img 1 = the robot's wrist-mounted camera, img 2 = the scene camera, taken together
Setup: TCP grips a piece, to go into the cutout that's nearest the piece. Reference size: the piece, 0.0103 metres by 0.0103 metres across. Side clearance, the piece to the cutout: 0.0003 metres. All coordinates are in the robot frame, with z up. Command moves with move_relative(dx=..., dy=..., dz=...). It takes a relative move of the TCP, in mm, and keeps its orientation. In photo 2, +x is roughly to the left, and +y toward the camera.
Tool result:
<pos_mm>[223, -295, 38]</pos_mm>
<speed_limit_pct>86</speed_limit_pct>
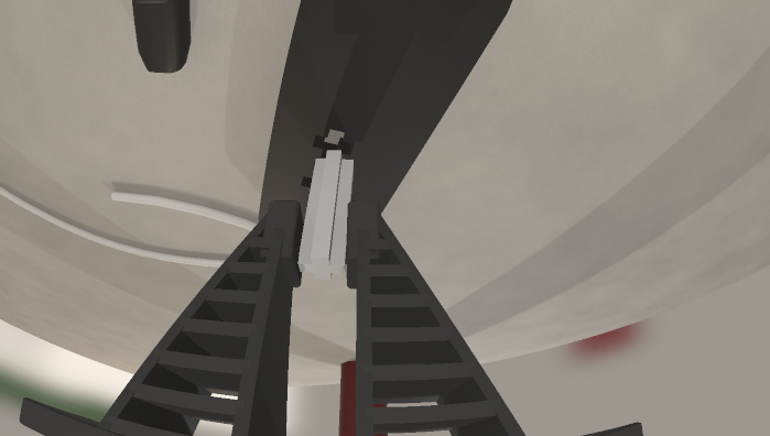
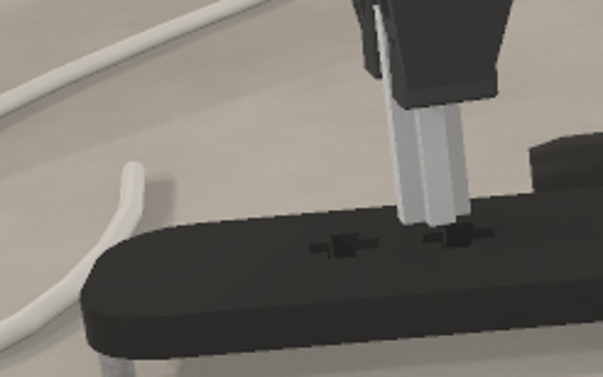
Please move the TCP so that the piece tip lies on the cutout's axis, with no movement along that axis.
move_relative(dx=-3, dy=-2, dz=0)
